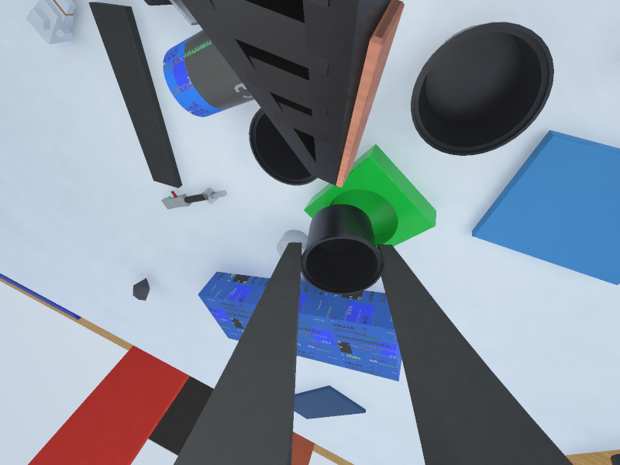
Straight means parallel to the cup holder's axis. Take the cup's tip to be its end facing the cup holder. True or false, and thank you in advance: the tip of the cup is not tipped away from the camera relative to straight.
False
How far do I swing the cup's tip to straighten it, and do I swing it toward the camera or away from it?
5°, toward the camera
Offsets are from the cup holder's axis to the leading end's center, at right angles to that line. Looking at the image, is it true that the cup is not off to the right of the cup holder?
Yes
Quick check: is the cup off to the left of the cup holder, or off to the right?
It's off to the left.
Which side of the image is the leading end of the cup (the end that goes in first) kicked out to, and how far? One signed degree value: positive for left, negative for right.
16°
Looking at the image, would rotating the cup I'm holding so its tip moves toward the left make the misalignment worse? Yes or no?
Yes
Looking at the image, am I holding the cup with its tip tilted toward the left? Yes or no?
Yes
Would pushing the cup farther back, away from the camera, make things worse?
Yes
